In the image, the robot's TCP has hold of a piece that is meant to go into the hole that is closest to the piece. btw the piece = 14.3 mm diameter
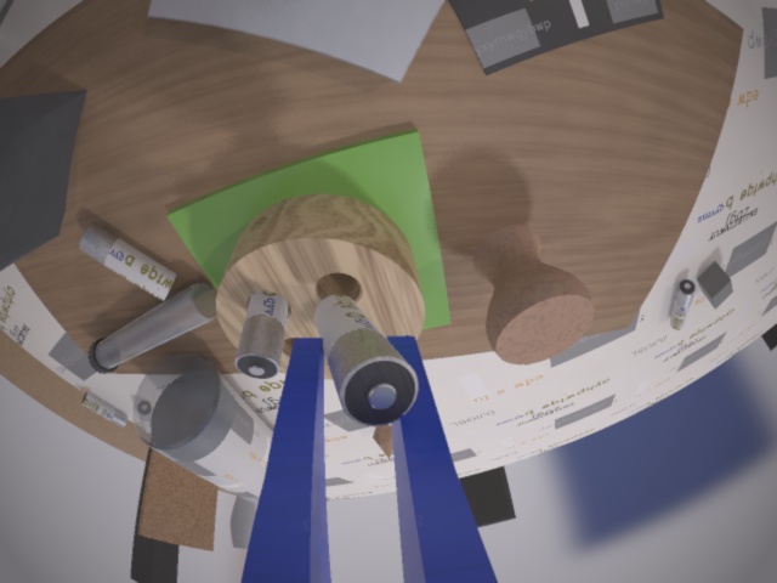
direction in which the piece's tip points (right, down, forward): [-0.29, -0.20, 0.93]
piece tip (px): [337, 316]
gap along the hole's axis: 11 mm
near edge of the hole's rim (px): [338, 274]
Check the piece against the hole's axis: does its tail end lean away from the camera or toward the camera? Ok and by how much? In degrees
toward, 33°
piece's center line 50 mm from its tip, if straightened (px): [337, 479]
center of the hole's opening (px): [338, 291]
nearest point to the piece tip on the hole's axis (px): [337, 316]
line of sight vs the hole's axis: 44°
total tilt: 34°
